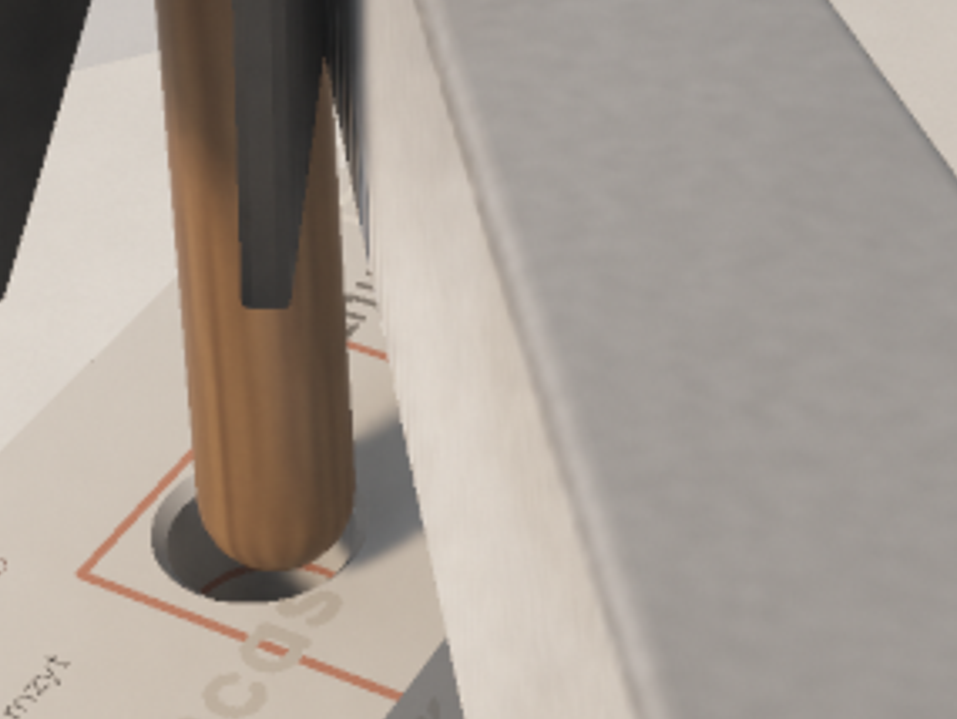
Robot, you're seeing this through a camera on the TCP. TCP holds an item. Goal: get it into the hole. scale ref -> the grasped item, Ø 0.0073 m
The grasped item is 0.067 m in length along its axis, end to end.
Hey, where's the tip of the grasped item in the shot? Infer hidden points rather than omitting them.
(280, 551)
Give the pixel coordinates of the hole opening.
(260, 525)
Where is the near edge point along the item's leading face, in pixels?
(283, 575)
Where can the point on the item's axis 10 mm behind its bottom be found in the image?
(267, 371)
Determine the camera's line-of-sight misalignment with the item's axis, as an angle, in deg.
51°
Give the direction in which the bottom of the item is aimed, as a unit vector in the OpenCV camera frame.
[0.05, 0.92, 0.40]
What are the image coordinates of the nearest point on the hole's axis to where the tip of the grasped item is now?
(259, 522)
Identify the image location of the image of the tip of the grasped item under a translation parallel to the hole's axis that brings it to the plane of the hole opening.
(280, 554)
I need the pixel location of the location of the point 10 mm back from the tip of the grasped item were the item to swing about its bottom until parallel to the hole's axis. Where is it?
(260, 378)
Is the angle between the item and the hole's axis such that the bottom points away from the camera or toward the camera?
Toward
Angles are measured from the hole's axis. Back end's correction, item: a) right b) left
b
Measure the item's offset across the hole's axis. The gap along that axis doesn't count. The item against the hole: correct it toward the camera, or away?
away
